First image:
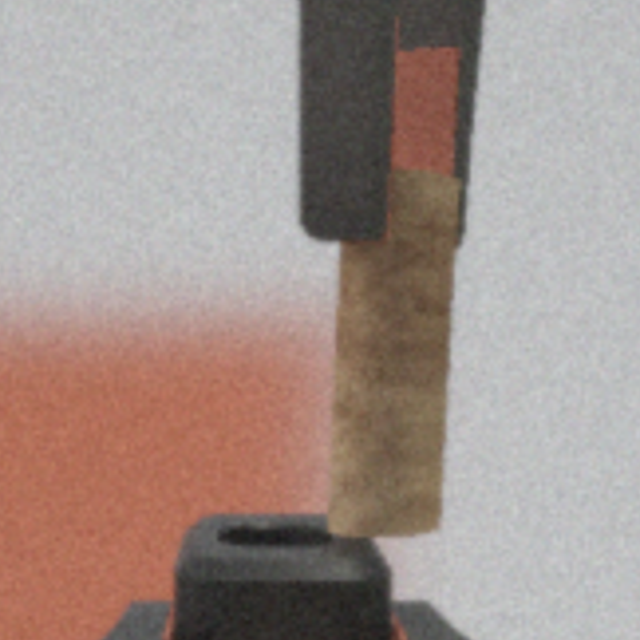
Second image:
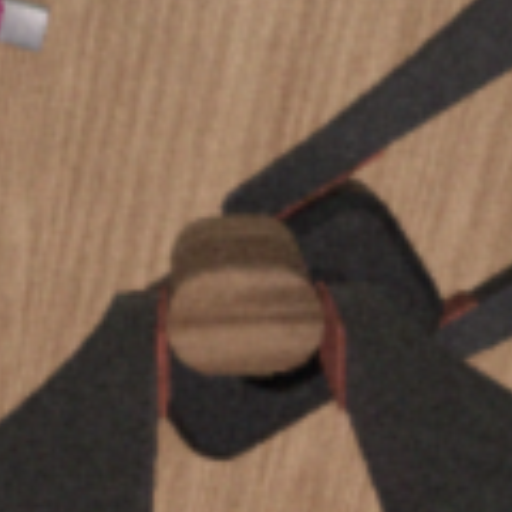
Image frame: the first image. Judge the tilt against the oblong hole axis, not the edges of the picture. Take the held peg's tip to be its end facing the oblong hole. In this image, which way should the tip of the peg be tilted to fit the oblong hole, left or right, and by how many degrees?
Right, 2 degrees
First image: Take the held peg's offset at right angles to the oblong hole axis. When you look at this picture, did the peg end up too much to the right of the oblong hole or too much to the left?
right
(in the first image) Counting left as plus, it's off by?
-14 mm
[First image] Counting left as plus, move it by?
14 mm
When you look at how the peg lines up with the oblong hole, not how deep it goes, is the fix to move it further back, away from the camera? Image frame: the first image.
No
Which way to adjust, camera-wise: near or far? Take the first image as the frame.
Near.
